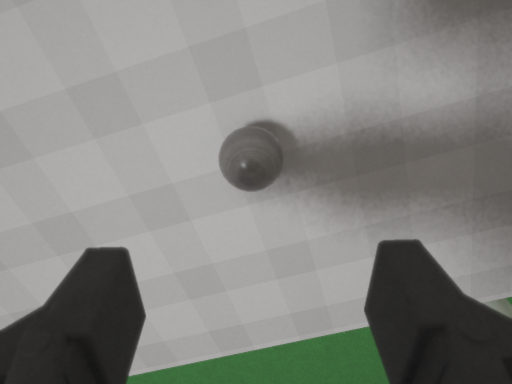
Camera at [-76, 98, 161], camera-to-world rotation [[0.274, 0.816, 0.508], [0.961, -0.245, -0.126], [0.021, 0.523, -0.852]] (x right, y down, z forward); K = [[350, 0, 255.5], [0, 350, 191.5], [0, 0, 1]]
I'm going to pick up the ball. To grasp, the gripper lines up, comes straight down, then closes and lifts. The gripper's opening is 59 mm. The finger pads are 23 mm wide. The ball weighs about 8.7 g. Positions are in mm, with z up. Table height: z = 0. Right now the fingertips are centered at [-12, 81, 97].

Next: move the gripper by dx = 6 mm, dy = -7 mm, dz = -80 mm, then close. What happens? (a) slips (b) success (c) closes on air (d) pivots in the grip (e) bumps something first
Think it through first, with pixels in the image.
Open fingertips: [176, 165] and [305, 162]
Their height above the table: 17 mm
Way in: clear.
The fingers overlap it by 13 mm from their tips.
Width at the pads: 29 mm
Once gripped, the pads press on it about 10° from head-on.
Weight: about 8.7 g
Center of mass: [251, 159], 1 mm horizontally from the middle of where it's gripped
The pads can hold that.
Answer: b

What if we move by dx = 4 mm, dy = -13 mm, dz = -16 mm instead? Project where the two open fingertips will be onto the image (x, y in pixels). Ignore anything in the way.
[117, 263] and [311, 258]

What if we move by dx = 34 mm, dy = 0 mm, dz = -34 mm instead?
[200, 278] and [353, 274]

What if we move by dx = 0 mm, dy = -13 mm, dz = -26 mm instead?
[123, 232] and [306, 227]

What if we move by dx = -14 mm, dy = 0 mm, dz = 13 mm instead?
[90, 286] and [381, 278]

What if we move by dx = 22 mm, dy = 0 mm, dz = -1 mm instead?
[172, 334] and [377, 328]

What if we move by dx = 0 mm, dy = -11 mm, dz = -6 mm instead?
[107, 277] and [324, 271]
